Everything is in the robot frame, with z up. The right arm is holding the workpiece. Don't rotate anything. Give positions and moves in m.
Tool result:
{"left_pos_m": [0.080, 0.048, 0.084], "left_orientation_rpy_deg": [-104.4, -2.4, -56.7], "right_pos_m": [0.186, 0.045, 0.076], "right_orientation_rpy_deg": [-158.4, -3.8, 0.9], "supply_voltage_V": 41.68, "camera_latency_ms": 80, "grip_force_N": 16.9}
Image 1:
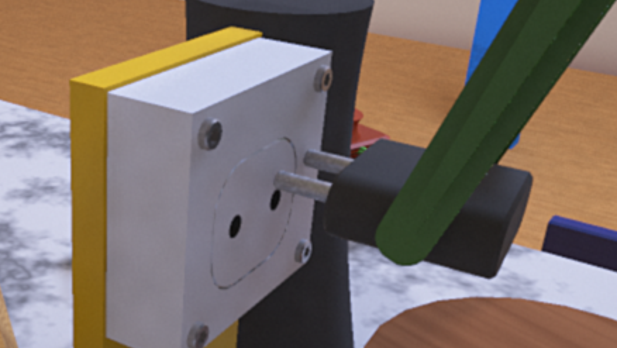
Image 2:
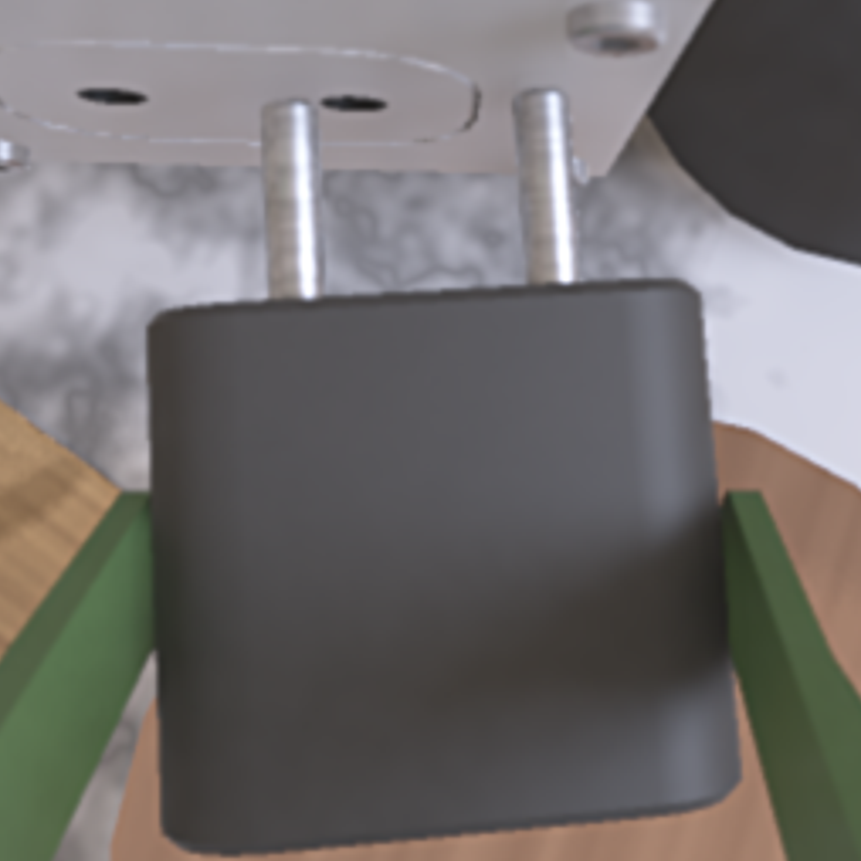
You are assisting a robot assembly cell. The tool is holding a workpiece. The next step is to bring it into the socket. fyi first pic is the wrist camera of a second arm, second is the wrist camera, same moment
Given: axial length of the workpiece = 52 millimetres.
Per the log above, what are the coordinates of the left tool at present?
[0.080, 0.048, 0.084]
